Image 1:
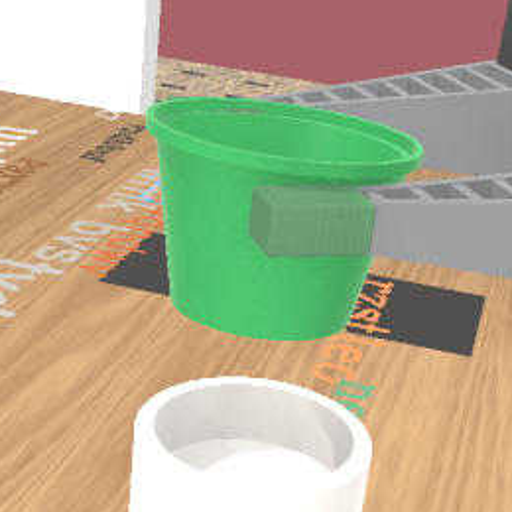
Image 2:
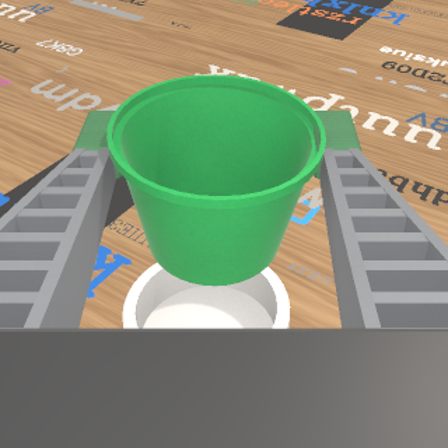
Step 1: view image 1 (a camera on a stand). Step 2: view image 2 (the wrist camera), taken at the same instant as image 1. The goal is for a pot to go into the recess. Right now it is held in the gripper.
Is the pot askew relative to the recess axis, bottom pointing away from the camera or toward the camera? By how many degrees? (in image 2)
Away, 3°

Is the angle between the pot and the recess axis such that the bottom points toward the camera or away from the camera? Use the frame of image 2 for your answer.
Away

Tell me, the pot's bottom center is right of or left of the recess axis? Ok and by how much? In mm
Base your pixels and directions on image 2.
Right, 2 mm

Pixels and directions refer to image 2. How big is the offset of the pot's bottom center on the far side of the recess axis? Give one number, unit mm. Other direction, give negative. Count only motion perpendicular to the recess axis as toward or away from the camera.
0
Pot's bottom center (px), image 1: [260, 306]
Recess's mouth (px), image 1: [254, 430]
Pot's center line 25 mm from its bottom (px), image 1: [281, 155]
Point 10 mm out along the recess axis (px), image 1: [260, 378]
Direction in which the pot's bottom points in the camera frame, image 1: [-0.13, 0.90, 0.41]
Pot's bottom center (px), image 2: [214, 235]
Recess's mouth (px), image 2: [206, 304]
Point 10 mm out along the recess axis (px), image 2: [205, 275]
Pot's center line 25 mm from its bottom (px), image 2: [217, 145]
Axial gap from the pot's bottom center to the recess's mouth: 22 mm
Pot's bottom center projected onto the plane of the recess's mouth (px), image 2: [216, 302]
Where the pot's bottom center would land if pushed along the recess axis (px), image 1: [246, 423]
